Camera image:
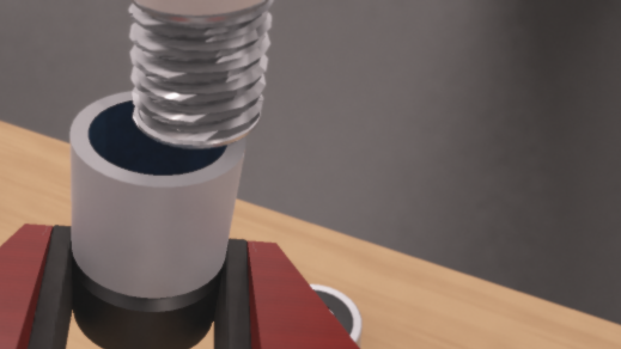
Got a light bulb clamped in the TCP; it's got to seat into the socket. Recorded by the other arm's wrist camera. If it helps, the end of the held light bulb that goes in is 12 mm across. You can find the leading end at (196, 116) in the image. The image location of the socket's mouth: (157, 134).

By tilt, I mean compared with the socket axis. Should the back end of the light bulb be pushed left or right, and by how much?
Right, 5°
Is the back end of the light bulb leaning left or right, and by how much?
Left, 5°
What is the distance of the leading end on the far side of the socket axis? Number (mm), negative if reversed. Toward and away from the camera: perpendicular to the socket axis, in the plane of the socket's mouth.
2.6
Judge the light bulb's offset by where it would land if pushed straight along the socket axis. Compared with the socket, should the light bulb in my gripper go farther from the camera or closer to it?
It should go closer to the camera.
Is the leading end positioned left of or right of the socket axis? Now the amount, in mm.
Right, 3.4 mm
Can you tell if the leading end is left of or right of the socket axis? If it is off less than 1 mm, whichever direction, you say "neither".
Right
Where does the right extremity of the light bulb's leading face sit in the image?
(260, 117)
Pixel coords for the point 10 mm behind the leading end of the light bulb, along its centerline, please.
(200, 8)
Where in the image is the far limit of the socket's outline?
(162, 98)
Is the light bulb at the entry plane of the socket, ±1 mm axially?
Yes
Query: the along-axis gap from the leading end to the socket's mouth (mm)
0.6 mm
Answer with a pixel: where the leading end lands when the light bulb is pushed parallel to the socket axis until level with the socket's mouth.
(196, 122)
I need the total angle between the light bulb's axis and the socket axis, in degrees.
5°
